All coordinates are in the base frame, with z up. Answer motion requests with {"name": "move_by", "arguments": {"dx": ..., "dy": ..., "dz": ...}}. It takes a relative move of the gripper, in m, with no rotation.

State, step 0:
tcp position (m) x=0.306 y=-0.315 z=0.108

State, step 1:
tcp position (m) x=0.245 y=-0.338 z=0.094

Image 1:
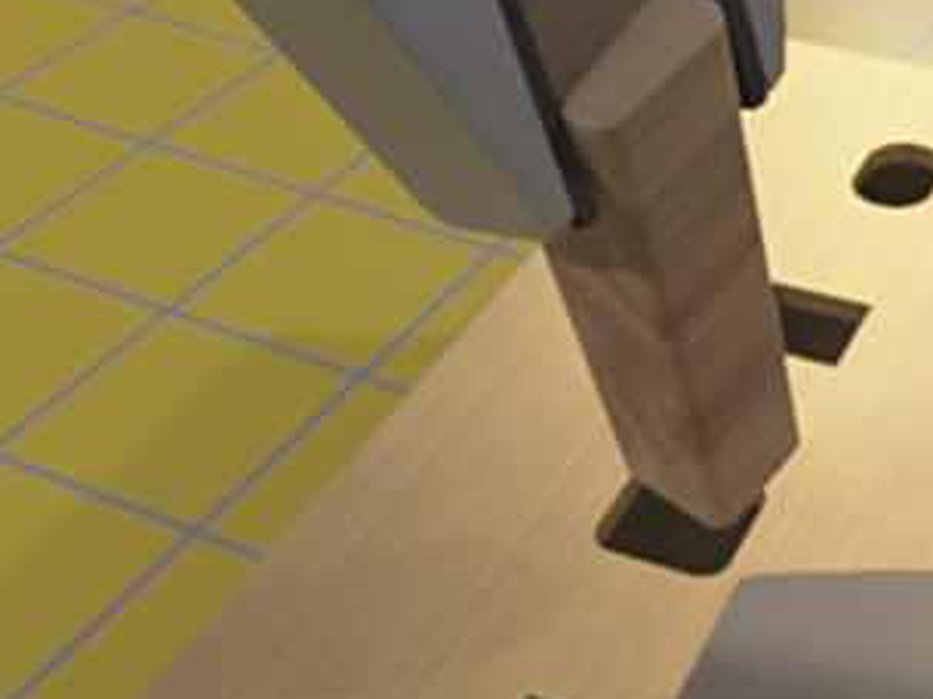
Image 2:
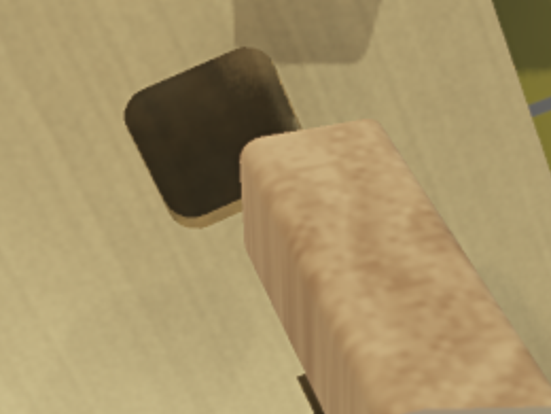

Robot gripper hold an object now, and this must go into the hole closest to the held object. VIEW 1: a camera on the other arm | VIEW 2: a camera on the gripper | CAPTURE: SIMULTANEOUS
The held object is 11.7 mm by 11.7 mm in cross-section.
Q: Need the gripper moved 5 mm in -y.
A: {"name": "move_by", "arguments": {"dx": 0.000, "dy": -0.005, "dz": 0.000}}
